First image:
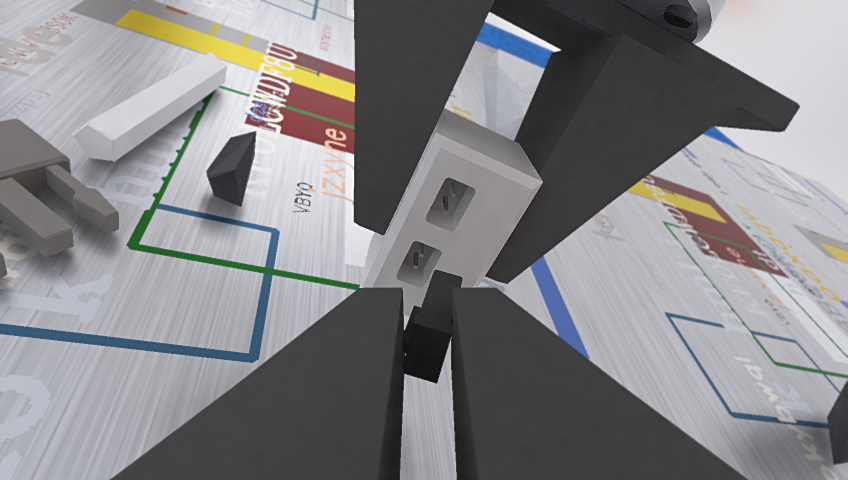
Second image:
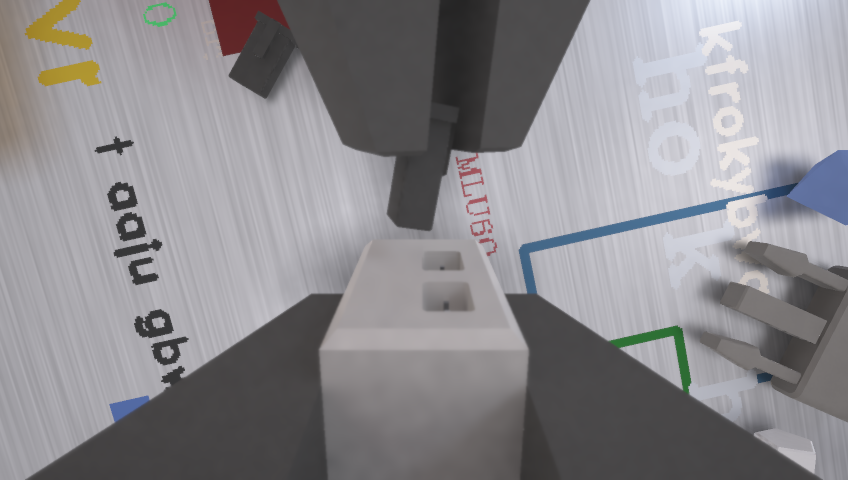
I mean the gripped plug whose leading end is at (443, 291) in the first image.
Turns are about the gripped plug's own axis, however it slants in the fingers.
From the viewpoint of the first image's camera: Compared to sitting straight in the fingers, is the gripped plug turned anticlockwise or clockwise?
Clockwise
